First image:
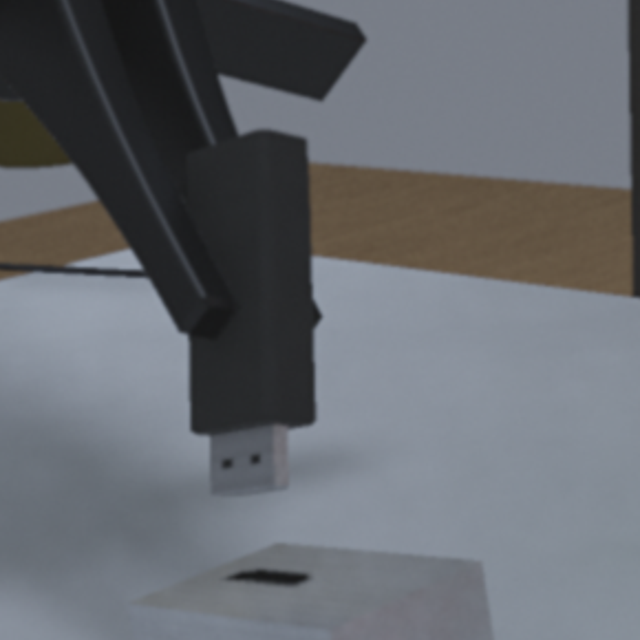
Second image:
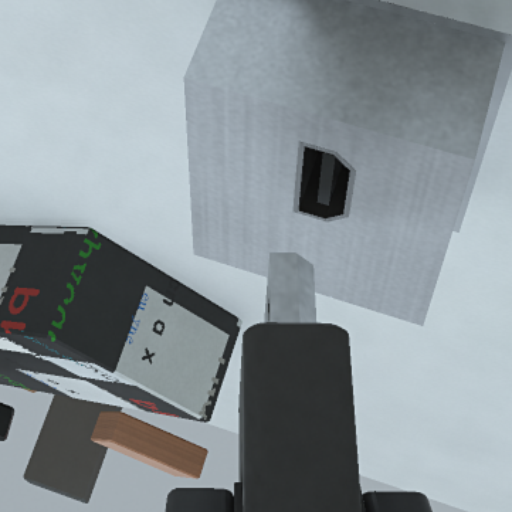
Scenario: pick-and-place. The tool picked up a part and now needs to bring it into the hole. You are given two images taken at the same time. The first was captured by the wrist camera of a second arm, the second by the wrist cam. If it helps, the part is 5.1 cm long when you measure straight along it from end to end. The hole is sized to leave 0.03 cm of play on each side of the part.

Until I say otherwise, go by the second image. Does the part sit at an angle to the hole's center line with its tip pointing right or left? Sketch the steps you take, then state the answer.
Tip at (288, 288)
20 mm back along its center line: (295, 477)
If it were straight, that would be at (226, 475)
The difference has a component of 65.3 px right
At about 10.84 px/mm, that's 65.3 / 10.84 = 6.0 mm
Its back end leans asin(6.0 / 20) = 17° that way, so its tip points left
So: left
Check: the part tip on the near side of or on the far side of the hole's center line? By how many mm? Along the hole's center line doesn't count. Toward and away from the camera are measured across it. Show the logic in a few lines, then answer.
The second image: tip at (288, 288), hole at (324, 186)
The first image: tip at (254, 492), hole at (271, 577)
Let g be the gap along the axis, d the offset away from the second image's camera, and s the offset to the right in the second image
s ≈ -0.2 mm
In the second image it looks 11.1 mm out along the axis: 0.88 g + 0.47 d = 11.1
In the first image it looks 12.3 mm out along the axis: 0.97 g - 0.21 d + 0.15 s = 12.3
Solving: g = 12.7 mm, d = -0.1 mm
So: 0.1 mm to the near side
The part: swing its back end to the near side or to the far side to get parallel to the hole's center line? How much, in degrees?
10° to the far side
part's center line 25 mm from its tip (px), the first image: (250, 320)
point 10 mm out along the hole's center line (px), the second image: (297, 266)
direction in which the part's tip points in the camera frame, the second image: [0.02, -0.73, 0.68]
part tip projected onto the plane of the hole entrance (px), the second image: (322, 184)
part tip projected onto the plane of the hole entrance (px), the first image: (269, 577)
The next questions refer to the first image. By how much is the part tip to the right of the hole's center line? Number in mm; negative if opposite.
-0.3
